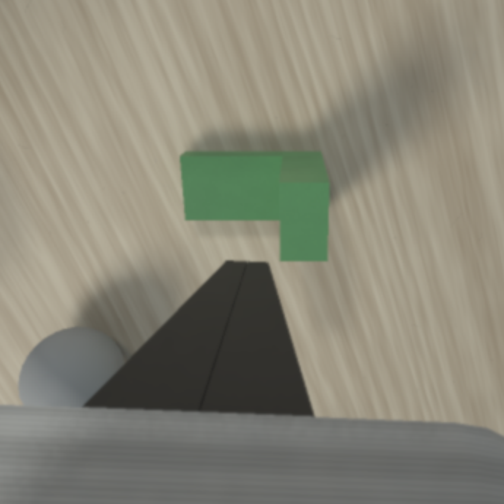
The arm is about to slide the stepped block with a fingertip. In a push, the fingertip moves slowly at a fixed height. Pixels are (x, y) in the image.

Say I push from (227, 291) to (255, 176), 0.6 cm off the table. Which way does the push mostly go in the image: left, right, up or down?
up

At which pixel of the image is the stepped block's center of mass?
(278, 194)

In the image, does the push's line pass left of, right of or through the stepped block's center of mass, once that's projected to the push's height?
Left of it

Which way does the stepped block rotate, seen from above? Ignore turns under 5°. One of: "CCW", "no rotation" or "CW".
CW
